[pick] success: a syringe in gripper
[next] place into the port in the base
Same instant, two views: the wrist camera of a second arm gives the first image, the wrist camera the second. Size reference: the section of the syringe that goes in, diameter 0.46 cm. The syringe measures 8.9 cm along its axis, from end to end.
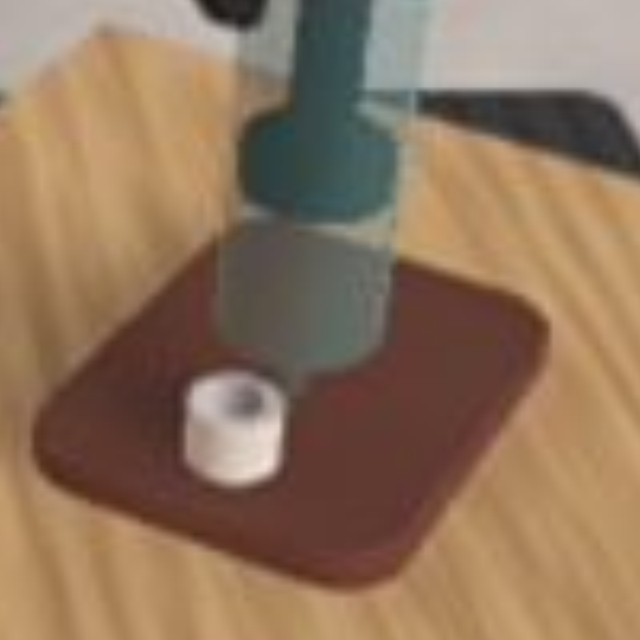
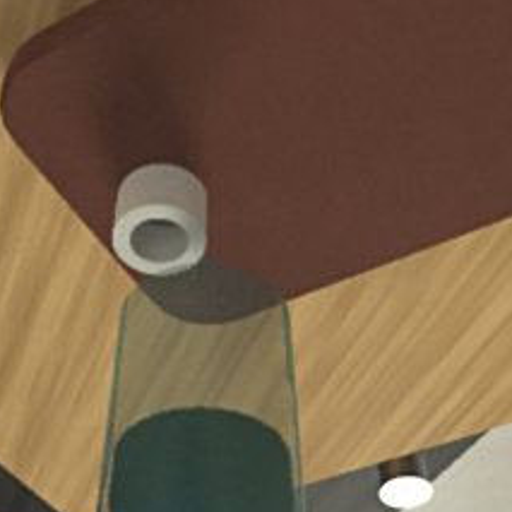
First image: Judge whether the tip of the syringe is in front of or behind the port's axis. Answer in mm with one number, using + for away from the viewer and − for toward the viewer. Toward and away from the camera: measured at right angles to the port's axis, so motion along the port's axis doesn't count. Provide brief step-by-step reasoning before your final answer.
The first image: tip at [290, 390], port at [236, 401]
The second image: tip at [206, 266], port at [159, 241]
Let g be the gap along the axis, d the offset away from the first image's camera, and s the offset to the right in the first image
s ≈ 7.2 mm
In the first image it looks 2.1 mm out along the axis: 0.81 g + 0.58 d - 0.01 s = 2.1
In the second image it looks 3.1 mm out along the axis: 0.67 g - 0.63 d + 0.4 s = 3.1
Solving: g = 1.7 mm, d = 1.4 mm
So: 1.4
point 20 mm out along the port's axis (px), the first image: [248, 277]
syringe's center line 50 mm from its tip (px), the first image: [329, 55]
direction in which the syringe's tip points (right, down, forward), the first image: [-0.08, 0.75, 0.66]
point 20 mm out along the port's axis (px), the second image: [150, 349]
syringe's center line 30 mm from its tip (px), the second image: [202, 445]
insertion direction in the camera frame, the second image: [0.02, -0.66, 0.75]
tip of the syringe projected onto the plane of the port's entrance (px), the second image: [206, 258]
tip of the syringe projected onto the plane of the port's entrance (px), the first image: [289, 400]
